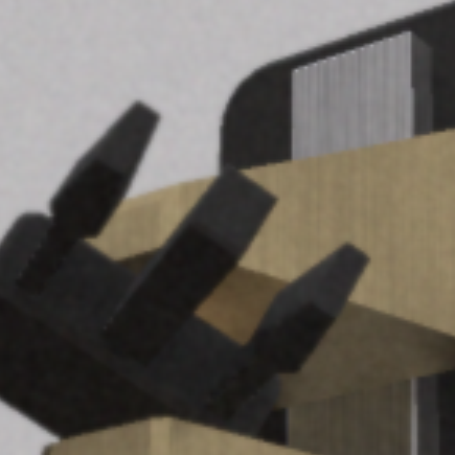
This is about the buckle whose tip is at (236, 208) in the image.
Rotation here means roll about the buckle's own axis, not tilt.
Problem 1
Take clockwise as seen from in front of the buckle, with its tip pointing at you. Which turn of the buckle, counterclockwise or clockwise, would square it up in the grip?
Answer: counterclockwise
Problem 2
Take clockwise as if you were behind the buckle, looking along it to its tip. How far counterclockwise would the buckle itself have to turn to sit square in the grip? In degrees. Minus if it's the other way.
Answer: -27
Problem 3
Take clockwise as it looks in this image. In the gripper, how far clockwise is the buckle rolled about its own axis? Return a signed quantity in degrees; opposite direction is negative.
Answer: 27
